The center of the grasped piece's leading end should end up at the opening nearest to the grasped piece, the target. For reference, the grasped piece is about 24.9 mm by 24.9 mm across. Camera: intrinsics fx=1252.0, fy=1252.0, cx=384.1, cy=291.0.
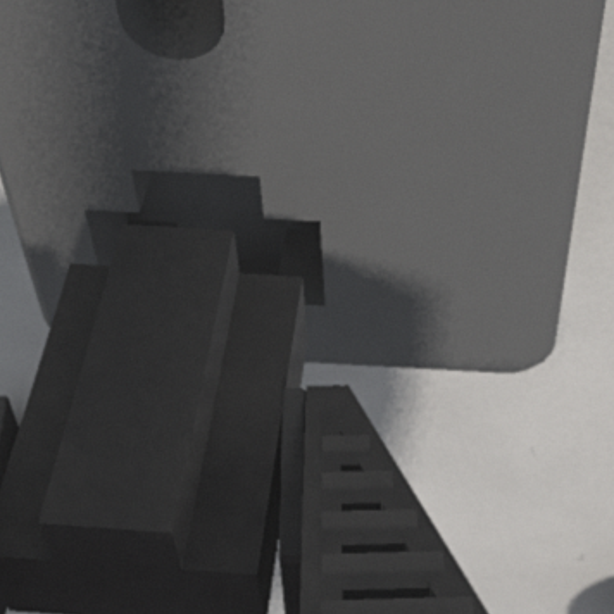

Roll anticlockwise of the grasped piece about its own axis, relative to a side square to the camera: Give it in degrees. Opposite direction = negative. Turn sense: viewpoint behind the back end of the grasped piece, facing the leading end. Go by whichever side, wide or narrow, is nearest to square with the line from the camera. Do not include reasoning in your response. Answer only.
14
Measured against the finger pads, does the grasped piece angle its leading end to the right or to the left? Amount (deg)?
6 degrees right
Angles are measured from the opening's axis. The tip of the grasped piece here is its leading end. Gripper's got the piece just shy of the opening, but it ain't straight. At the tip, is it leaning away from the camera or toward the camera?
Toward
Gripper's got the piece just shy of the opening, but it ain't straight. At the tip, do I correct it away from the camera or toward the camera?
Away
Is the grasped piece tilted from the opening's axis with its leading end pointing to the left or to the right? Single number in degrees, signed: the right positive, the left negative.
-1
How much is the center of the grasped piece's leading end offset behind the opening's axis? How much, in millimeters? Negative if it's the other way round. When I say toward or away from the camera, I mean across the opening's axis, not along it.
-9.0
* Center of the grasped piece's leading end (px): [192, 304]
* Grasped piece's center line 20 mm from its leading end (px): [157, 460]
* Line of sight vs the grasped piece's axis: 53 degrees
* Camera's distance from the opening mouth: 15.6 cm
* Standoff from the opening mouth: 15.4 mm
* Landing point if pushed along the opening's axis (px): [215, 207]
